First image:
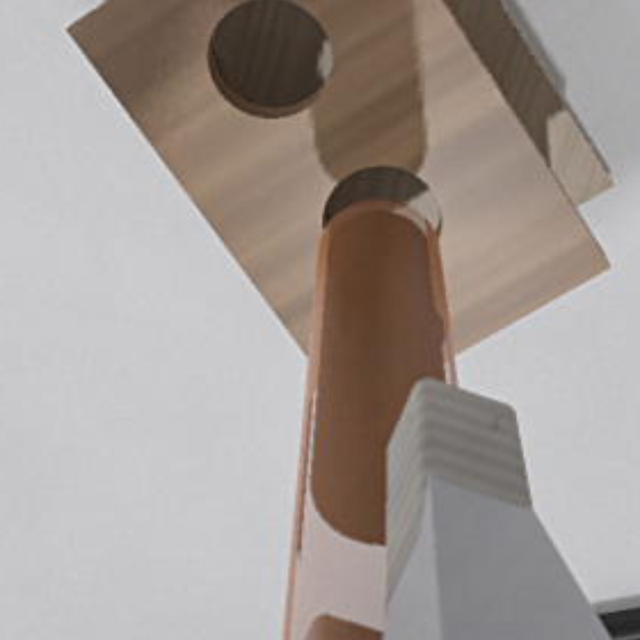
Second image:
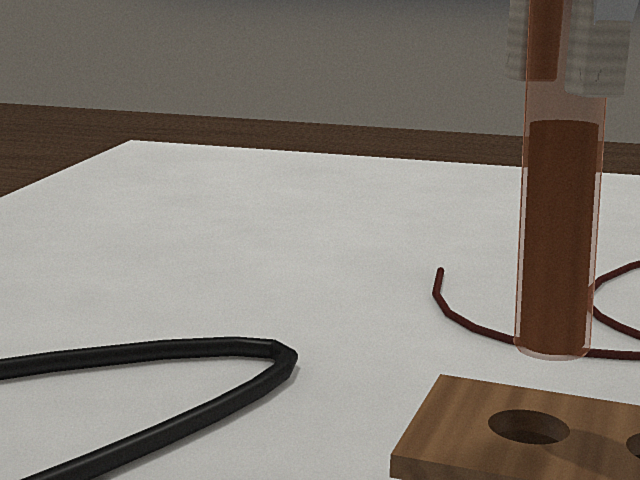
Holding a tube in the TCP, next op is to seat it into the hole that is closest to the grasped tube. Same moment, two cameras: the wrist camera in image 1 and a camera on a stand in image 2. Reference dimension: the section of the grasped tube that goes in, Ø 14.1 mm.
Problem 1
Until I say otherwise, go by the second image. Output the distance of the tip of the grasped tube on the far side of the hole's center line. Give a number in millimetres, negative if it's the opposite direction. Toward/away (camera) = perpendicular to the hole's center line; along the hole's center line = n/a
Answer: -2

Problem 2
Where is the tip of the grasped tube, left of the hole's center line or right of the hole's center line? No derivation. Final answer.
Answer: right

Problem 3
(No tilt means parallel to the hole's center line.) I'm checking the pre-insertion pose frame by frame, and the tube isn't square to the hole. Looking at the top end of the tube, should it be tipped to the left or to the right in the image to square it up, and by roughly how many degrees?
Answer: To the right, about 2.1°

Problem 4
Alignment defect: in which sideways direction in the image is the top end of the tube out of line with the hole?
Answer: Left
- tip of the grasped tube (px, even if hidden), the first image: [379, 251]
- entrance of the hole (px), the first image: [382, 222]
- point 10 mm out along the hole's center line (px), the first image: [381, 254]
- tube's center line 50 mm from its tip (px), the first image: [385, 548]
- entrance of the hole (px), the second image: [528, 426]
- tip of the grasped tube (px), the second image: [551, 349]
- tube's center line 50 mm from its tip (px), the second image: [566, 81]
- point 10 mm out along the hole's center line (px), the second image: [532, 378]
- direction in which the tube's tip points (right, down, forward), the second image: [0.00, 0.97, 0.24]
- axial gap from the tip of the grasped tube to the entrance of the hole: 17 mm
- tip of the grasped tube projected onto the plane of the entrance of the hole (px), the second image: [543, 432]
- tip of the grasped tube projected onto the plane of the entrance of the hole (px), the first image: [380, 197]

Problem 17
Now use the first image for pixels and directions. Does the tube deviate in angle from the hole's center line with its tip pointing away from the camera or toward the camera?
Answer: toward

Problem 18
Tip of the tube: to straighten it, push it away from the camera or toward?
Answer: Away

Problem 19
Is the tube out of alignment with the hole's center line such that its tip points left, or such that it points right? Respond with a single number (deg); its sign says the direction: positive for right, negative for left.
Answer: -1.0

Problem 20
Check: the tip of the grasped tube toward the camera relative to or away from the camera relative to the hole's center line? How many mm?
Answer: toward, 3 mm

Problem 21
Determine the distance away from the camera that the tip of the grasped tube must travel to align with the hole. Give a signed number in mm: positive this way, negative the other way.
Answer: +3
